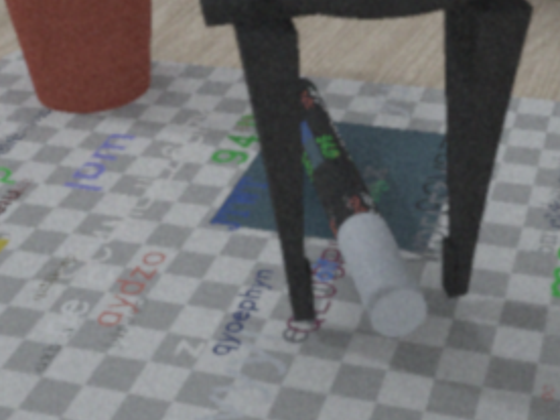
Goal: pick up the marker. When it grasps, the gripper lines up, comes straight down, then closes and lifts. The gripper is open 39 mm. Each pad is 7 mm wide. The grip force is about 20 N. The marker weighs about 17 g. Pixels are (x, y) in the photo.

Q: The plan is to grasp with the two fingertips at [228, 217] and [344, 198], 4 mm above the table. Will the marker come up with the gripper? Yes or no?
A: No
